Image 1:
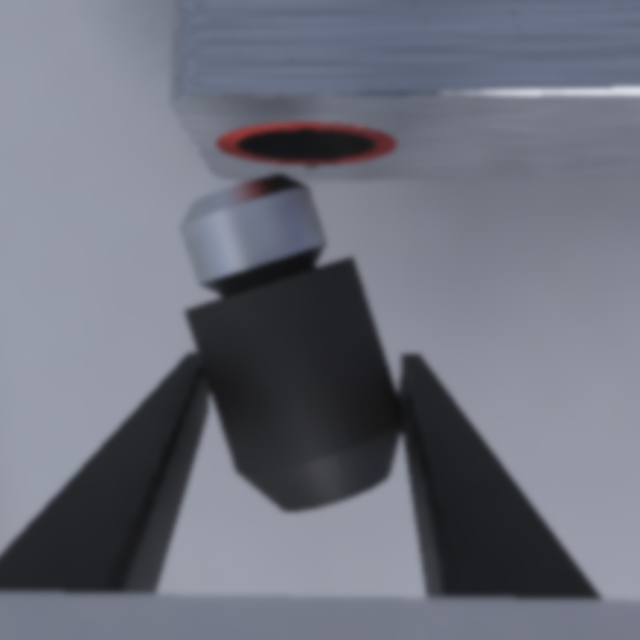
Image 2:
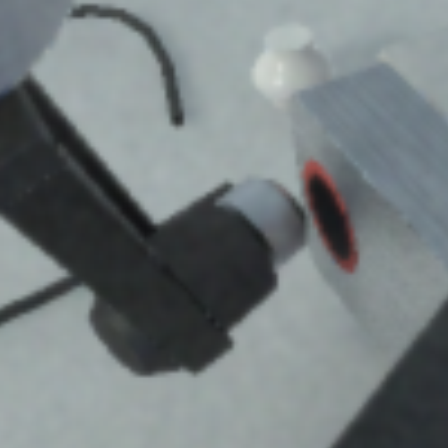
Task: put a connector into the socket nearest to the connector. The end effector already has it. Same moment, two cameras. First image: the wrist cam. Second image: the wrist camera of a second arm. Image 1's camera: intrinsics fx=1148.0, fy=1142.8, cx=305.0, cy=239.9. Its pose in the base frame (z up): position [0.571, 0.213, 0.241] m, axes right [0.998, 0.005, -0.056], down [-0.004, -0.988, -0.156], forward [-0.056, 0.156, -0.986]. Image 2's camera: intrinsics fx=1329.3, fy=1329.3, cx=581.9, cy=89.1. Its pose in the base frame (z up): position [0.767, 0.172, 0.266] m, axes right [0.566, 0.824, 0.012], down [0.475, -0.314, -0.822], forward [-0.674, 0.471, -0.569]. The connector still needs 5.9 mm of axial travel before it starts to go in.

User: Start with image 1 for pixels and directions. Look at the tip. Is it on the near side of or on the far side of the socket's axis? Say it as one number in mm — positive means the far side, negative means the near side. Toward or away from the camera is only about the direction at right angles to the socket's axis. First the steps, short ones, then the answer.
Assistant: Image 1: tip at (238, 187), socket at (306, 145)
Image 2: tip at (285, 204), socket at (329, 216)
Let g be the gap along the axis, d the offset away from image 1's camera, and s the offset to the right in image 1
s ≈ -9.5 mm
In image 1 it looks 6.0 mm out along the axis: 0.97 g + 0.24 d + 0.01 s = 6.0
In image 2 it looks -5.9 mm across the axis (down is positive): 0.69 d + 0.72 s = -5.9
Solving: g = 5.9 mm, d = 1.4 mm
Answer: 1.4

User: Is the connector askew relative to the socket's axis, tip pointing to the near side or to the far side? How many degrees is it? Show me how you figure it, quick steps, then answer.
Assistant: If it were straight, the connector would be seen about 78° from end-on
It's seen about 86° from end-on
Its rear end leans 86 - 78 = 8° to the far side, so its tip points to the near side
Answer: near side, 8°

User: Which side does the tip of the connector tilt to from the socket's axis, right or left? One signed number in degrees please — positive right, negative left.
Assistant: -18

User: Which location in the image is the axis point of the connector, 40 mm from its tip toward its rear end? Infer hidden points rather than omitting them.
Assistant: (325, 460)

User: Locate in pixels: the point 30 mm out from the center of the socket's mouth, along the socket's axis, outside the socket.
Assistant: (305, 360)

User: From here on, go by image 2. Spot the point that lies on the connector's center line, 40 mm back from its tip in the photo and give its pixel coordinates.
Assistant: (135, 330)

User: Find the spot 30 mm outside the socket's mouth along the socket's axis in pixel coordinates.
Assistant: (191, 271)

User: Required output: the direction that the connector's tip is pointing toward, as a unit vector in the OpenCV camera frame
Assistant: [0.61, -0.57, 0.56]

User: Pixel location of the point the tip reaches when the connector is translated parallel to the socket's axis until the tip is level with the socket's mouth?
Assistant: (310, 194)

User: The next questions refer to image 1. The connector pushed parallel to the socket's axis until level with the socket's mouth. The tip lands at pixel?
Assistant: (238, 146)

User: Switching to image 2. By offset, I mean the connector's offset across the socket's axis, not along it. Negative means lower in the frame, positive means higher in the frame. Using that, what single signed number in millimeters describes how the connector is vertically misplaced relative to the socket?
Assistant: +5.9 mm

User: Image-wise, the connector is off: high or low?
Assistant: High
